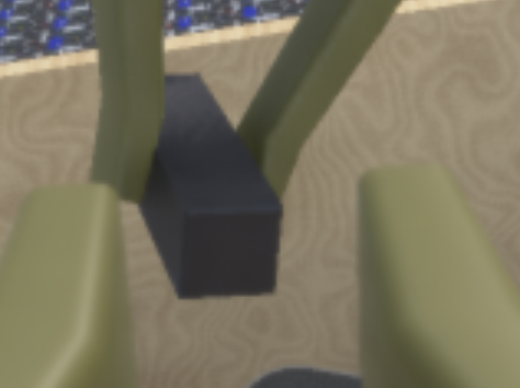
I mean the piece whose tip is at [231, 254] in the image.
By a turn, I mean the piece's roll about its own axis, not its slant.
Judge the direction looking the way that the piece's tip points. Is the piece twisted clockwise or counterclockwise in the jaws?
Clockwise
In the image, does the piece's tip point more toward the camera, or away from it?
Toward
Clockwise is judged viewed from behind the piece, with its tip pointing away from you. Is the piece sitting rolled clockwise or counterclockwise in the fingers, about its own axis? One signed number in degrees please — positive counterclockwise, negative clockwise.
-16
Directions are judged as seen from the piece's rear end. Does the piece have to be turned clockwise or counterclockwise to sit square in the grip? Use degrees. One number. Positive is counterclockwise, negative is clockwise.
+16
